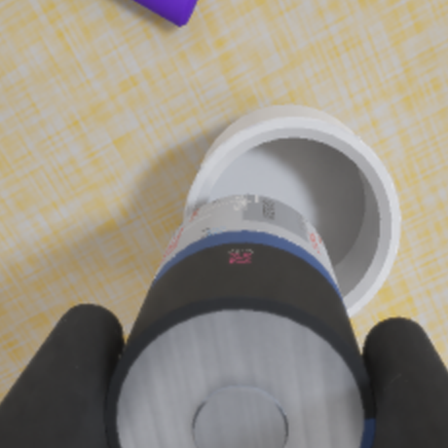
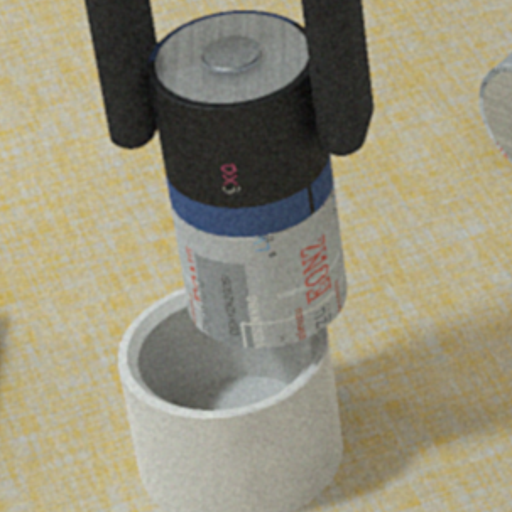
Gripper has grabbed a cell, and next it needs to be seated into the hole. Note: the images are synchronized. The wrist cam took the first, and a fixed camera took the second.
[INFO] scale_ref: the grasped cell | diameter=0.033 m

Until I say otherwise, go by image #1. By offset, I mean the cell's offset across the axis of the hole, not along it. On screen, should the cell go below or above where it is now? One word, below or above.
above
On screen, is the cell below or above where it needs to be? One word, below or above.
below
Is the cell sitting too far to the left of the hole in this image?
Yes
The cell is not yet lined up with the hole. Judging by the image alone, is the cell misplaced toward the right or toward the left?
Toward the left
